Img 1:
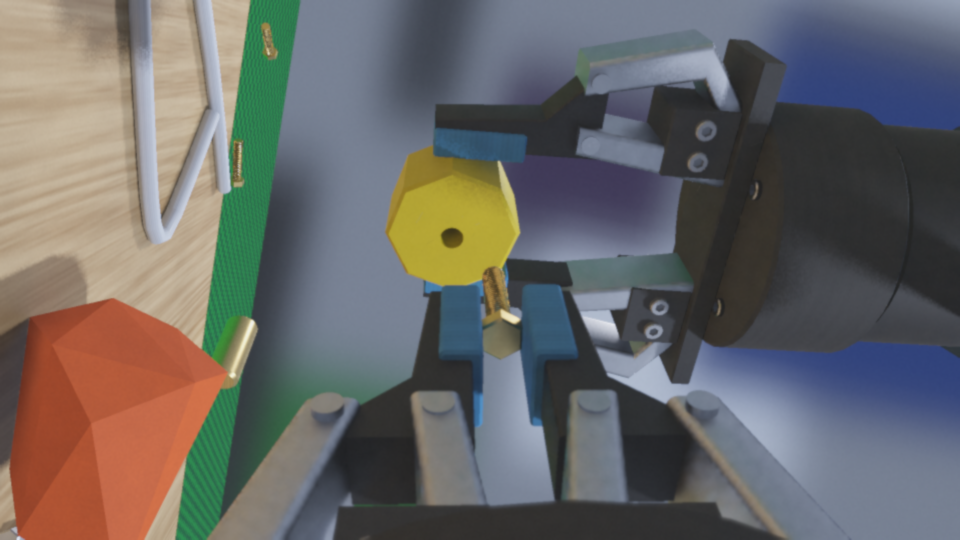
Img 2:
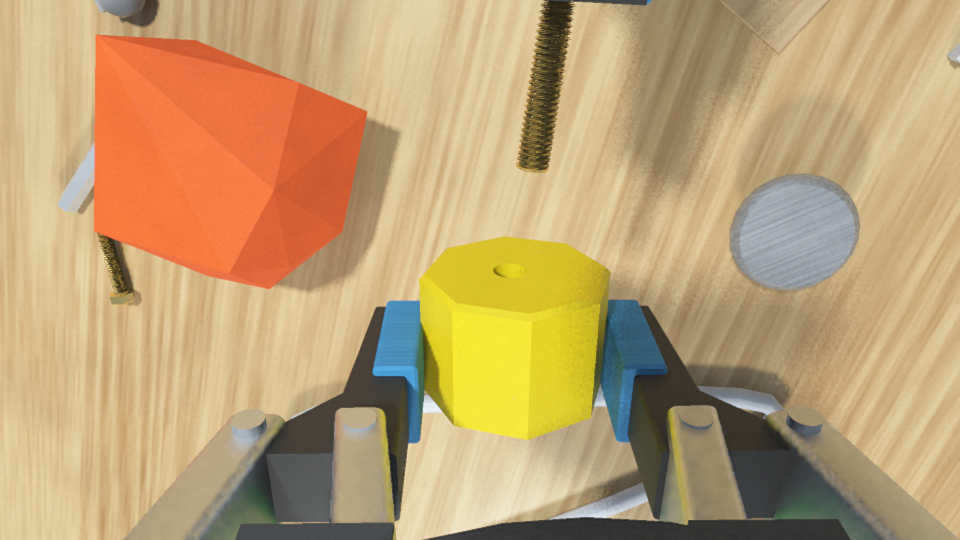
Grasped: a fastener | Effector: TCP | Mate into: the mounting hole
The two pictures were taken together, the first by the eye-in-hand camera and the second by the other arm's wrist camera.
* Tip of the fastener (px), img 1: (493, 275)
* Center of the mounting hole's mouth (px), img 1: (451, 238)
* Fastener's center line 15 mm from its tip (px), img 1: (496, 305)
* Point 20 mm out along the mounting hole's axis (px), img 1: (451, 280)
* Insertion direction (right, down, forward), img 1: [-0.03, -0.51, 0.86]
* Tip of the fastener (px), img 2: (531, 168)
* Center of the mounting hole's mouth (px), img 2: (509, 270)
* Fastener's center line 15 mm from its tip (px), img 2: (548, 64)
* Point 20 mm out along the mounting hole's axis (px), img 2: (512, 156)
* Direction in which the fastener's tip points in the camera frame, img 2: [-0.12, 0.90, 0.41]
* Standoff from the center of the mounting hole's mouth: 21 mm
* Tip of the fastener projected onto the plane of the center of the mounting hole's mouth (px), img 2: (527, 294)
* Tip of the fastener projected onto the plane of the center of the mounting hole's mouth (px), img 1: (489, 232)
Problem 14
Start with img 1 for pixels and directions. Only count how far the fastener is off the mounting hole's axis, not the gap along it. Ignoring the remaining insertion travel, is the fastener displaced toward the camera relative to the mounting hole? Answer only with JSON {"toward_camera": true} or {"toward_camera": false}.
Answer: {"toward_camera": true}
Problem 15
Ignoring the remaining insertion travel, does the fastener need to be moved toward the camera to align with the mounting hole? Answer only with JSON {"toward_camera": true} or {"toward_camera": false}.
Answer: {"toward_camera": false}
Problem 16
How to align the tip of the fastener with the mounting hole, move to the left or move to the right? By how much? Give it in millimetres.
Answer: 9 mm left
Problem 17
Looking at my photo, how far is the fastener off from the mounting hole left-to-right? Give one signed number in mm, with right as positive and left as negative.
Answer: +9 mm
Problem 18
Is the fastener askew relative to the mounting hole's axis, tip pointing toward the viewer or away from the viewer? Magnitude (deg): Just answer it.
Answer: 7° away
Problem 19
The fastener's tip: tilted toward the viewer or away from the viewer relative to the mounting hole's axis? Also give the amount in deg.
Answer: 7° away
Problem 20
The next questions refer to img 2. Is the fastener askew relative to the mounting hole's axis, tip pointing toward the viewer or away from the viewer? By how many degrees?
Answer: 1° toward
